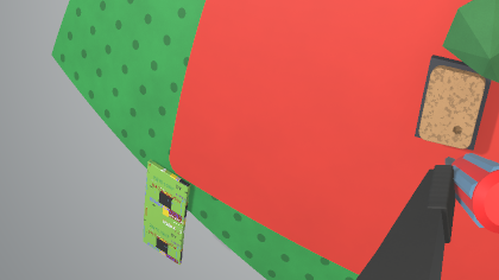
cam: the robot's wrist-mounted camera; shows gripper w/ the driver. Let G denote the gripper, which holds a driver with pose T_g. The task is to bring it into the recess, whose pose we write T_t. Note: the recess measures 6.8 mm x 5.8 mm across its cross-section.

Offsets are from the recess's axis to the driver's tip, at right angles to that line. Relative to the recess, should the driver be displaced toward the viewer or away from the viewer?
Toward the viewer
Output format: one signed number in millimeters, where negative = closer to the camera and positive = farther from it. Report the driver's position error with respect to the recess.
5.8
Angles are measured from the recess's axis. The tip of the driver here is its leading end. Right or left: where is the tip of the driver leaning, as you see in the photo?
left
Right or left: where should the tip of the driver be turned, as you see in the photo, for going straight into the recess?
right
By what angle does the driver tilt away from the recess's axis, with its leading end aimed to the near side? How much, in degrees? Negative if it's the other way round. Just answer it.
-22
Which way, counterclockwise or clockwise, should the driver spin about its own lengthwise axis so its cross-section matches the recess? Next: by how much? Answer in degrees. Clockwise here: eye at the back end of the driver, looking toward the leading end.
Hard to tell from this view: probably between 35 degrees clockwise and 1 degree clockwise. I'd look again from closer, or from another side.
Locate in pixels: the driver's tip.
[449, 161]
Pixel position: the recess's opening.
[457, 130]
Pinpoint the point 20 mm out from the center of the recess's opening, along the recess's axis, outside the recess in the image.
[454, 140]
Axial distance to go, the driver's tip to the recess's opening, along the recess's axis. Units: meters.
0.0406 m
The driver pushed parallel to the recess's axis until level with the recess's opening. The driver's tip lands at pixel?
[455, 137]
